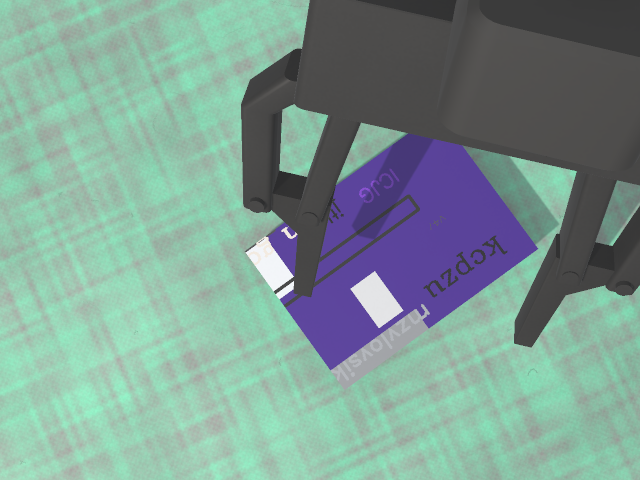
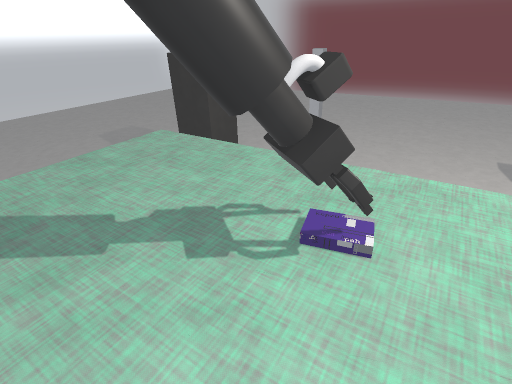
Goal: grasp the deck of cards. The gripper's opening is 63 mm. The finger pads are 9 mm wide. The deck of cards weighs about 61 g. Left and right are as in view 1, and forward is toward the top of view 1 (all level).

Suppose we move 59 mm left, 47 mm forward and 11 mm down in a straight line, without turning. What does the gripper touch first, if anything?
Nothing
